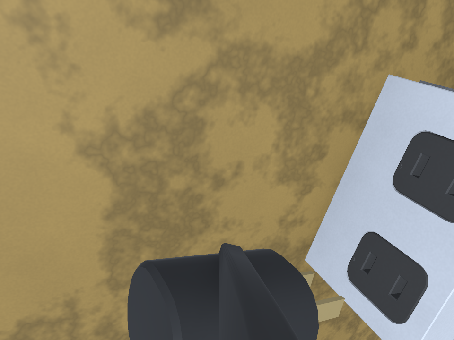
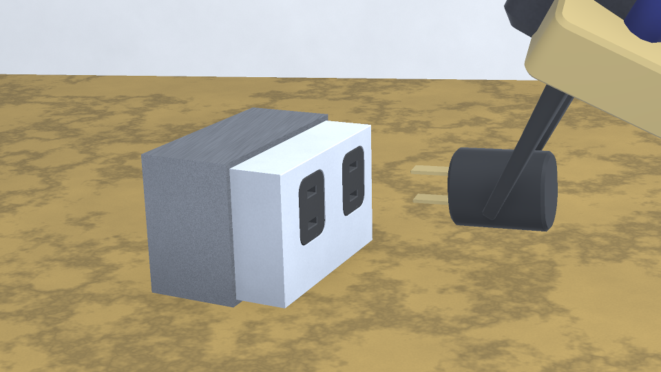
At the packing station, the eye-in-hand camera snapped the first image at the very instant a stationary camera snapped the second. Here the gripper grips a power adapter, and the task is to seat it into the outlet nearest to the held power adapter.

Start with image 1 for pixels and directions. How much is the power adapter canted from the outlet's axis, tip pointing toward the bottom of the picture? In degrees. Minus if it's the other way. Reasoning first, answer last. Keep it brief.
Tip at [325, 292]
50 mm back along its center line: [175, 323]
If it were straight, that would be at [174, 308]
The difference has a component of 15.0 px toward the bottom of the picture
At about 4.6 px/mm, that's 15.0 / 4.6 = 3.3 mm
Its tail end leans asin(3.3 / 50) = 4° that way, so its tip points toward the top of the picture
=> -4
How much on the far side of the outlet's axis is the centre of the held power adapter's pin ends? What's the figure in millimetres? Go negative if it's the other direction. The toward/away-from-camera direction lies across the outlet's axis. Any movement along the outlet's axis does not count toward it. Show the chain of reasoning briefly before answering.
Image 1: tip at [325, 292], outlet at [382, 275]
Image 2: tip at [413, 183], outlet at [353, 181]
Let g be the gap along the axis, d the offset away from image 1's camera, and s the offset downward in image 1
s ≈ 3.7 mm
In image 1 it looks 17.2 mm out along the axis: 0.58 g + 0.81 d - 0.02 s = 17.2
In image 2 it looks 24.7 mm out along the axis: 0.91 g + 0.36 d + 0.18 s = 24.7
Solving: g = 25.1 mm, d = 3.4 mm
=> 3.4
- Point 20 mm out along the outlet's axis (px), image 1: [342, 278]
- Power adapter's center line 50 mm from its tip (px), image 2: [534, 190]
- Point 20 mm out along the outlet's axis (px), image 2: [397, 186]
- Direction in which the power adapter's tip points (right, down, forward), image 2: [-0.92, -0.05, 0.40]
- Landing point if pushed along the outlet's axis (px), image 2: [358, 177]
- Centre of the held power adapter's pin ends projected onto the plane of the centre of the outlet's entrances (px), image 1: [376, 287]
